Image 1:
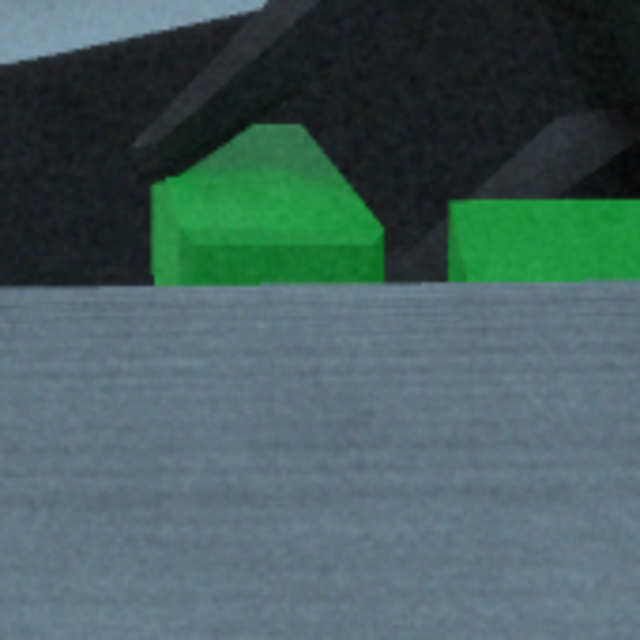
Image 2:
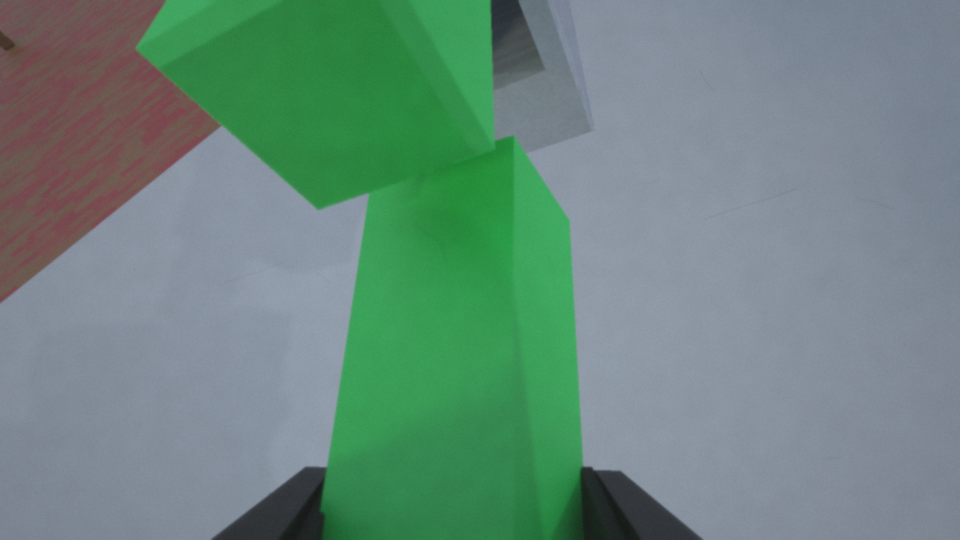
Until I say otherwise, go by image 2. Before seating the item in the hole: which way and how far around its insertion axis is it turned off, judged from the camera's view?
counterclockwise 2°
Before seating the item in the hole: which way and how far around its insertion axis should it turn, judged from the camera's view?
clockwise 2°
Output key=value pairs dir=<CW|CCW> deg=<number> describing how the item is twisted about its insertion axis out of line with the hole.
dir=CCW deg=2
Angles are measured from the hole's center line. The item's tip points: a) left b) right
b
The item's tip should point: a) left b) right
a
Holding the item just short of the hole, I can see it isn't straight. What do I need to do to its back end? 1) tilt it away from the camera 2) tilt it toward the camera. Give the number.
2
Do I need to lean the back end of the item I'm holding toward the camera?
Yes.
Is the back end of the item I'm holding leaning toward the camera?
No.
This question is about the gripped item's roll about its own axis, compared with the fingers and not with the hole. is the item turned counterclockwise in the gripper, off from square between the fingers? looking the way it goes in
yes
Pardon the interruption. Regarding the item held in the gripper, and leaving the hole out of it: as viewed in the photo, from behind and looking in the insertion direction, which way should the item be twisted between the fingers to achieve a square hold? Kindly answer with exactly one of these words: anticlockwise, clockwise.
clockwise
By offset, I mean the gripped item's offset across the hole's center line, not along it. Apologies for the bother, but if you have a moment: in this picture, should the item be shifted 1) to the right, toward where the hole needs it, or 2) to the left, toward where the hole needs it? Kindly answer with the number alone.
2
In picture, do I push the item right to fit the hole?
No
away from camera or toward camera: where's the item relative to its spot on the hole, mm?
away from camera, 2 mm
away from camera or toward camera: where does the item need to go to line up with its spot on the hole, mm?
toward camera, 2 mm
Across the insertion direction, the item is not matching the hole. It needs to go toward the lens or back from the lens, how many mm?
Toward the lens, 2 mm.
